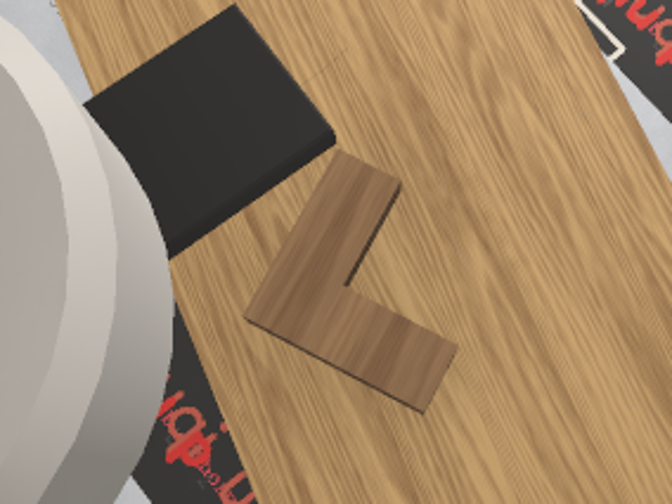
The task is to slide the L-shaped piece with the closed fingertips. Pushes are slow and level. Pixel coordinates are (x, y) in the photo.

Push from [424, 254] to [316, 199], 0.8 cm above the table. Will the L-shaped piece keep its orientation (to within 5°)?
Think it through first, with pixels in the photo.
In the photo, it goes mostly left.
The center of mass is at [347, 290].
The push's line passes above the center of mass.
Pushing left, above the center of mass, turns it counterclockwise.
Answer: No
